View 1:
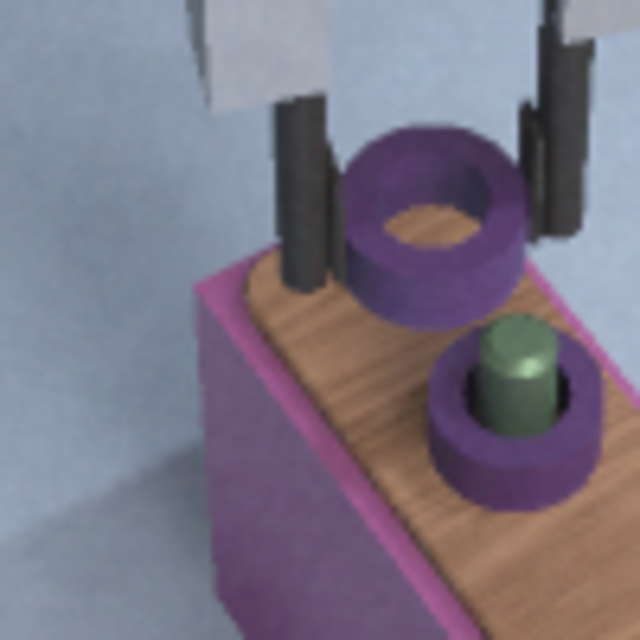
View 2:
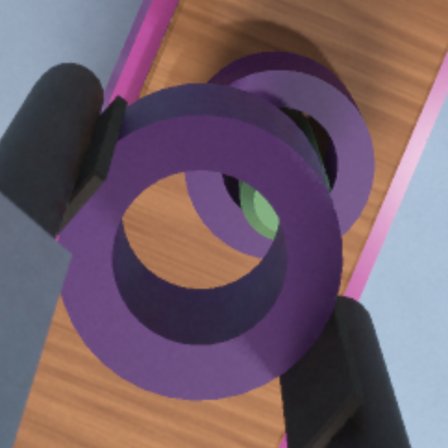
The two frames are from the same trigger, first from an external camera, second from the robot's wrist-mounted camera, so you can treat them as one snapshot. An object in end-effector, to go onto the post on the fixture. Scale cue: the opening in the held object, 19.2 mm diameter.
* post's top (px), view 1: [518, 337]
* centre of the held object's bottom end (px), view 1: [431, 252]
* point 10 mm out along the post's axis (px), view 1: [520, 303]
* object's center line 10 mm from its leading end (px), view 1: [431, 216]
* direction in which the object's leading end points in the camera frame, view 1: [-0.03, 0.68, 0.74]
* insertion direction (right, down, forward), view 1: [-0.03, 0.68, 0.74]
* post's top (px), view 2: [286, 200]
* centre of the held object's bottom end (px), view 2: [201, 210]
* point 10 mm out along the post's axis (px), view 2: [291, 225]
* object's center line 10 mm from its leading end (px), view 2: [200, 242]
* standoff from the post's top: 30.9 mm
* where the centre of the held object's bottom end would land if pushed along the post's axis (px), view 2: [202, 135]
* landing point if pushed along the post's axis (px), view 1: [430, 361]
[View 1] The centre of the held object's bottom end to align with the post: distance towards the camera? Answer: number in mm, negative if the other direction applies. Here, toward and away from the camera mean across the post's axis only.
-5.2
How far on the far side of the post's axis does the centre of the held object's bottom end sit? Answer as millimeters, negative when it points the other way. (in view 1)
-5.2
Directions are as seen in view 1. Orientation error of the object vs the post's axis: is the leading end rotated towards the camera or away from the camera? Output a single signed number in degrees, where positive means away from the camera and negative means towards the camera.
0
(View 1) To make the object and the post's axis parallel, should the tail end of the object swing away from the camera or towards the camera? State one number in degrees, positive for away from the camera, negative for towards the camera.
0
